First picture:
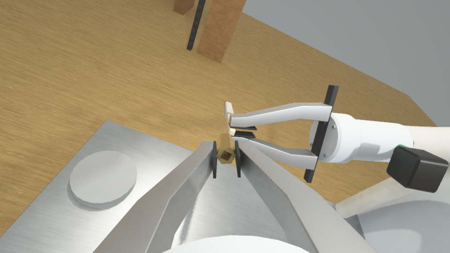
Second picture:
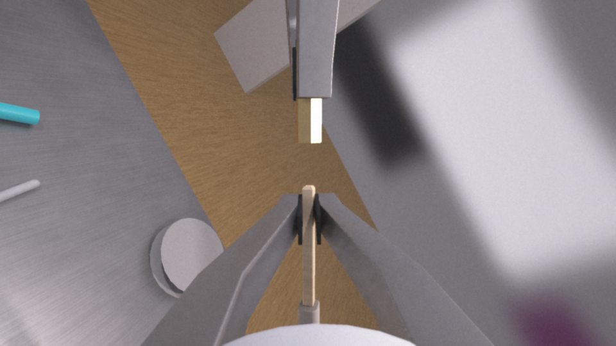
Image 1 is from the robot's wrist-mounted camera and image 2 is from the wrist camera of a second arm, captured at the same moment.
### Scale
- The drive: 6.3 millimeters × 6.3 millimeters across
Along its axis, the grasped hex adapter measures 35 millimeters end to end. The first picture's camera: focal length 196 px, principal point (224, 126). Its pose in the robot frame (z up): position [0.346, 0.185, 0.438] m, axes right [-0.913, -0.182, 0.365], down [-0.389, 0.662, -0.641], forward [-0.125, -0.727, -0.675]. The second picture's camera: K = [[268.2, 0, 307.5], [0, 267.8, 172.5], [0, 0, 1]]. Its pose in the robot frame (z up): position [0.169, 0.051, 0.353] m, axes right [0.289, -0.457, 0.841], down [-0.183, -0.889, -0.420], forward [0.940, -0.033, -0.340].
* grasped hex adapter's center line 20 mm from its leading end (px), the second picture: (308, 107)
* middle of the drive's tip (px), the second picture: (308, 185)
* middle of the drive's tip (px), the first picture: (231, 133)
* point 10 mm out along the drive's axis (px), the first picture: (232, 136)
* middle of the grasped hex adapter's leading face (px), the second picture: (308, 142)
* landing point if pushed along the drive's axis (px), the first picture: (225, 132)
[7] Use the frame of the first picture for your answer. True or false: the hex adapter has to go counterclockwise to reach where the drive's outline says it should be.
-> True.
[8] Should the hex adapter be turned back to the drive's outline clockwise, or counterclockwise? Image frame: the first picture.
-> counterclockwise
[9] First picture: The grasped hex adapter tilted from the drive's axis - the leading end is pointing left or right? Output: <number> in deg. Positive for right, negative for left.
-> 0
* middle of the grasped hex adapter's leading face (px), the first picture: (225, 140)
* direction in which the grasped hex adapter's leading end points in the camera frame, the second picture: [0.00, 0.98, 0.19]
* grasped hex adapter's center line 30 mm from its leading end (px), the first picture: (225, 153)
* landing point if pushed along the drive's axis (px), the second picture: (308, 183)
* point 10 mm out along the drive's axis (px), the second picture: (308, 168)
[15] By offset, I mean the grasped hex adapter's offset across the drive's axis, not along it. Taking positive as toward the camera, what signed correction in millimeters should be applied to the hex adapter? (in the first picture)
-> -2 mm
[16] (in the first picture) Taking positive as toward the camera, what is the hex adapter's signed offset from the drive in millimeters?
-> +2 mm
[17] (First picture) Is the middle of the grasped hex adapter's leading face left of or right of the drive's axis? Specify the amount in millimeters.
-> left, 7 mm
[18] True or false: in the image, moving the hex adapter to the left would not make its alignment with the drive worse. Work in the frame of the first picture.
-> False
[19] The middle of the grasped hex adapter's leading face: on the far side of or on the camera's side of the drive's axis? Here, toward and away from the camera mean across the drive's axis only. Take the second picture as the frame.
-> far side
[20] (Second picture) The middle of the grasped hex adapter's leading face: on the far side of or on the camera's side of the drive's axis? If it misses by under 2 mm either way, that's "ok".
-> far side
